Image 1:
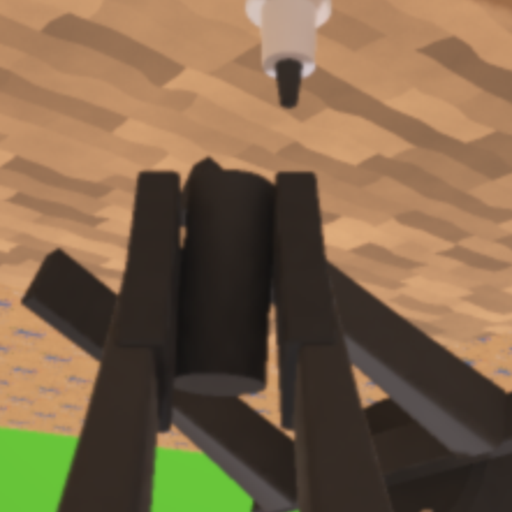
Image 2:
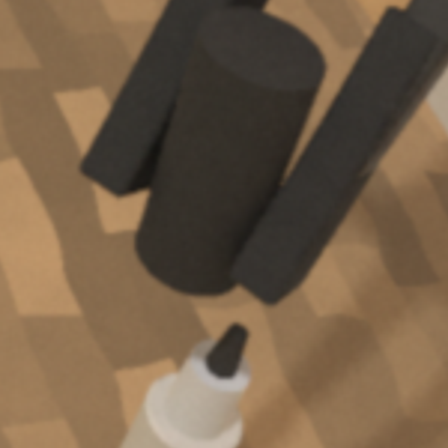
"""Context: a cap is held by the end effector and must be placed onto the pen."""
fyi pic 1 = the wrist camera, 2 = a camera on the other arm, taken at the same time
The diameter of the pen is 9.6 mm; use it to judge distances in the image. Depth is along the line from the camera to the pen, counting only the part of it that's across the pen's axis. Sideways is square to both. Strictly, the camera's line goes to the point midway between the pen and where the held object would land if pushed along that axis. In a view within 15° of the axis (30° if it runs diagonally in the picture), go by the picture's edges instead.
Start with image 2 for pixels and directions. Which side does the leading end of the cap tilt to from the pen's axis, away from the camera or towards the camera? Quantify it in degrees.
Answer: 0 degrees

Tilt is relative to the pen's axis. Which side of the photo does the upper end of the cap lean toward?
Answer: The left.

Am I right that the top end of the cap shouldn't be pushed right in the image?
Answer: No

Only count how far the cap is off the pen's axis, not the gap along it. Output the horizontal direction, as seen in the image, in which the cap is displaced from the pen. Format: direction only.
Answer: left

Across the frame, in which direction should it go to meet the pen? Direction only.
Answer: right
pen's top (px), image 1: (288, 104)
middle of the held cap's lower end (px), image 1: (232, 187)
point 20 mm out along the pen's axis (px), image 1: (288, 219)
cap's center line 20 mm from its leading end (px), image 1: (224, 308)
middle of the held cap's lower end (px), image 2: (189, 255)
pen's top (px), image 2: (238, 331)
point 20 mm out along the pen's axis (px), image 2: (293, 224)
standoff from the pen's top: 11.9 mm
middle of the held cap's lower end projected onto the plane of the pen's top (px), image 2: (161, 318)
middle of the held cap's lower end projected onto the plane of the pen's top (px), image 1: (234, 121)

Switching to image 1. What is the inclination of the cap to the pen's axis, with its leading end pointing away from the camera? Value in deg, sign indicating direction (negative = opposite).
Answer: 0
